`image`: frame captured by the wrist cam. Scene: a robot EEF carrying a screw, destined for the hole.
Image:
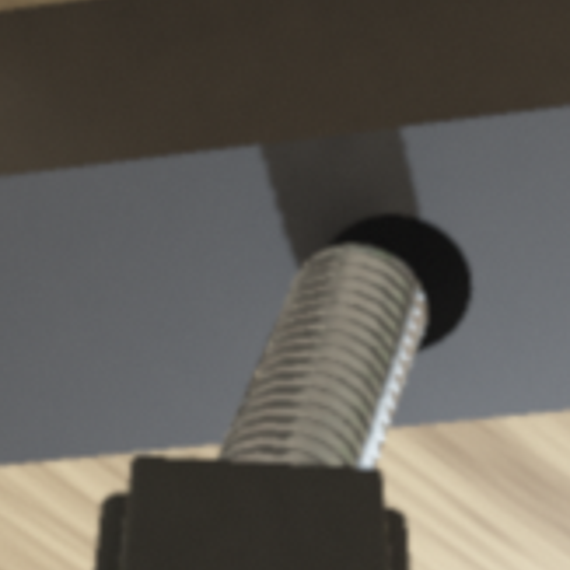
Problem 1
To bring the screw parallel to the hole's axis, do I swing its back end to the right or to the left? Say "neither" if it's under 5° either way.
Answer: Right

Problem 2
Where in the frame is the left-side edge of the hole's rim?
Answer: (316, 274)

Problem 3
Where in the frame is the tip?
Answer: (358, 302)

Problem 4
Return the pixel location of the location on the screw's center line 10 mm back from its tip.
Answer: (330, 376)

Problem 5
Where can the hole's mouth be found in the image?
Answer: (394, 285)

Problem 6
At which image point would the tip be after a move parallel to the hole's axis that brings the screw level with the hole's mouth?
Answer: (362, 282)

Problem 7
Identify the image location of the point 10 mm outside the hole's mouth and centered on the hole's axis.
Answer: (385, 348)

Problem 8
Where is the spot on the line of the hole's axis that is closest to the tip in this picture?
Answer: (391, 304)

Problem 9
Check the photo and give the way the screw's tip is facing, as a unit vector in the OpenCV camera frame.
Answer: [0.26, -0.52, 0.81]

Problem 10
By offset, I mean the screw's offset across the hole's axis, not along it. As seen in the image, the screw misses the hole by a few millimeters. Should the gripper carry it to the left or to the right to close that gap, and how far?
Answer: To the right, 2.3 mm

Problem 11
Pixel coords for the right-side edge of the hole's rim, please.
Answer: (472, 296)

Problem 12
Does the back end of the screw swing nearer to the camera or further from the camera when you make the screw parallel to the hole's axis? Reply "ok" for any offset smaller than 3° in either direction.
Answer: Nearer

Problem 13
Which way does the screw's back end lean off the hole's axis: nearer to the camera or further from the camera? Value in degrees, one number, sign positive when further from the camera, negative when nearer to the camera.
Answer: 5
